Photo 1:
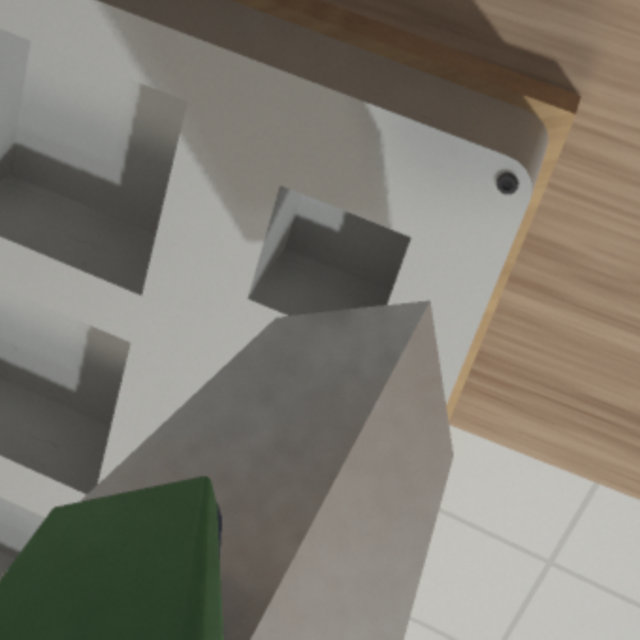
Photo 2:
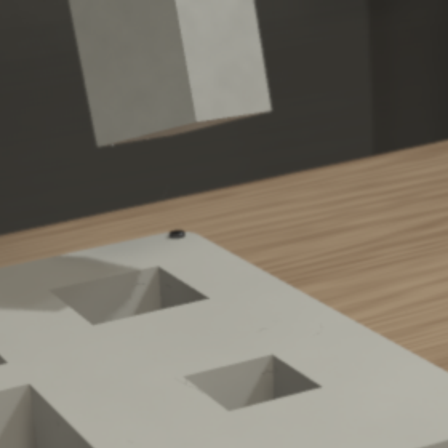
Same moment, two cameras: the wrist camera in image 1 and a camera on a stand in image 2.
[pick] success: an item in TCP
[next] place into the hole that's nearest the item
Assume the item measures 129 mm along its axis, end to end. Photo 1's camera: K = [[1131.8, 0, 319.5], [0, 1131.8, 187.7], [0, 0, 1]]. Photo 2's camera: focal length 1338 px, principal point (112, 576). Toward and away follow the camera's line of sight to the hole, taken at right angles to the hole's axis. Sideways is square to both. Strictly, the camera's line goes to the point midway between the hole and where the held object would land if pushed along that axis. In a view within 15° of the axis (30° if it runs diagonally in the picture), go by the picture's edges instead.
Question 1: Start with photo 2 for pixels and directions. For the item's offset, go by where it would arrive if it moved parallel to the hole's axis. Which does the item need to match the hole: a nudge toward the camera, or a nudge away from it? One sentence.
It needs a nudge toward the camera.
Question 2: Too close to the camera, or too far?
Too far.
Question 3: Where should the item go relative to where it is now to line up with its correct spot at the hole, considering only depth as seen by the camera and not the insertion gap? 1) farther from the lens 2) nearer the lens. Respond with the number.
2
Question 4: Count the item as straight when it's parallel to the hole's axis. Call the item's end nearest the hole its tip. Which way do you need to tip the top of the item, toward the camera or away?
toward
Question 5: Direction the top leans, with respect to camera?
Away from the camera.
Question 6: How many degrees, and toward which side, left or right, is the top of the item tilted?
6.7 degrees, left
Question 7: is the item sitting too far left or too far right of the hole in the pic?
too far right
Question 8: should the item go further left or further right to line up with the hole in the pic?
further left
